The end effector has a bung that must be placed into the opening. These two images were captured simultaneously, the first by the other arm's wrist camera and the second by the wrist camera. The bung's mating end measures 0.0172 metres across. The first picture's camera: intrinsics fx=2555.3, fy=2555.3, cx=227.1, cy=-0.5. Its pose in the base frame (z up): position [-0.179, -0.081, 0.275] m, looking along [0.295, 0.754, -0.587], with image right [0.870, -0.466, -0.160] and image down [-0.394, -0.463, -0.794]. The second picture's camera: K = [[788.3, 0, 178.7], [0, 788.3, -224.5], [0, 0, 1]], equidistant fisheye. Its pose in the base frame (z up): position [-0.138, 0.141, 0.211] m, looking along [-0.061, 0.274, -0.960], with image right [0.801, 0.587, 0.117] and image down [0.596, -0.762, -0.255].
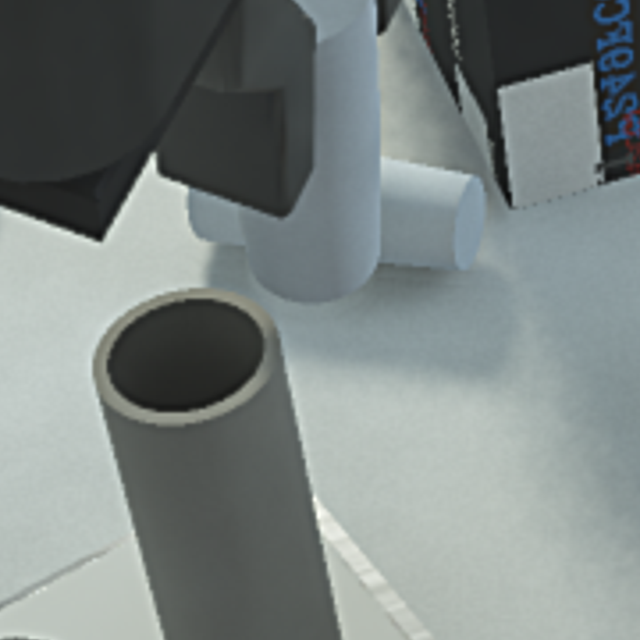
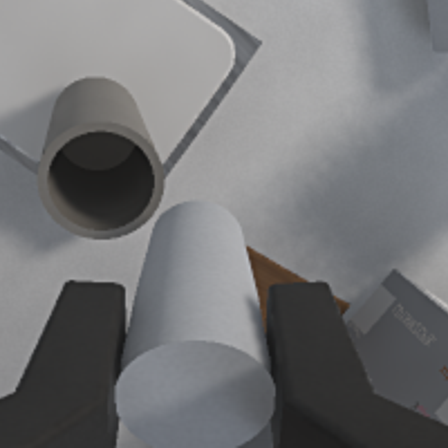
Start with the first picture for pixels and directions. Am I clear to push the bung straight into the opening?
No. Swing the bung's tail end 2 degrees left and 11 degrees away from the camera, pivoting on its tip. Shift the bung 16.3 mm left and 7.6 mm toward the camera. Then slide it straight in.
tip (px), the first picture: (313, 249)
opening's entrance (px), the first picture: (185, 354)
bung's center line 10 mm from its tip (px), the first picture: (307, 194)
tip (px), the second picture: (196, 239)
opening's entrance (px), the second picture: (101, 181)
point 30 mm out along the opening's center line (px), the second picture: (106, 237)
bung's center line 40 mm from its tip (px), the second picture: (195, 381)
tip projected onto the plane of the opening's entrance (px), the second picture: (193, 232)
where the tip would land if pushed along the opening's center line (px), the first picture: (319, 277)
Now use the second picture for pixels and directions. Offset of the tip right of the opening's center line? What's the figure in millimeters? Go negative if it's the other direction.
12.4
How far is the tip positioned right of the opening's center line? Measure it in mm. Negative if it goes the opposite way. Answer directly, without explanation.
12.4
